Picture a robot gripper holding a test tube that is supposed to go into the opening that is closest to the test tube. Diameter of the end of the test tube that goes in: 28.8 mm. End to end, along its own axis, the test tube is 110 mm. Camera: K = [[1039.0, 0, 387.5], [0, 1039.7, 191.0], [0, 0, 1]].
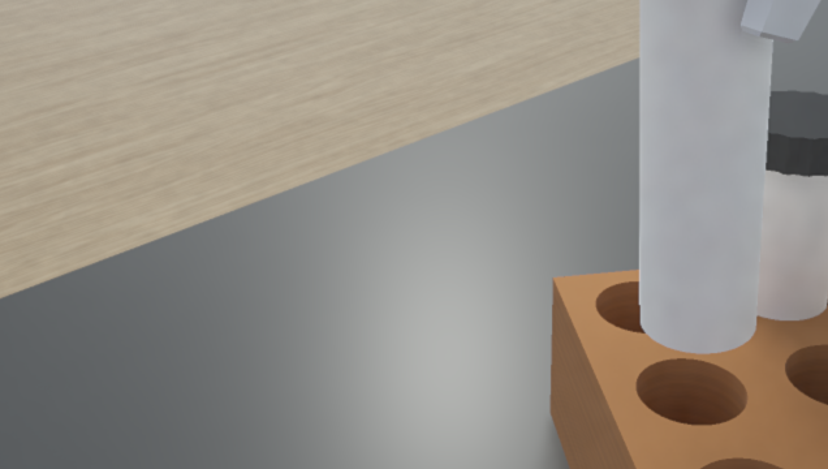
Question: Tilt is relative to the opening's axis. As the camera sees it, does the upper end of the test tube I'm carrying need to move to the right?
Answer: Yes

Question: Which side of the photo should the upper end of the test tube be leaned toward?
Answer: The right.

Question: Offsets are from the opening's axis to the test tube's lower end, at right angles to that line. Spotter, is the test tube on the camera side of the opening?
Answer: Yes

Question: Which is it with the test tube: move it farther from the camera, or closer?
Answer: Move it farther from the camera, 4 mm.
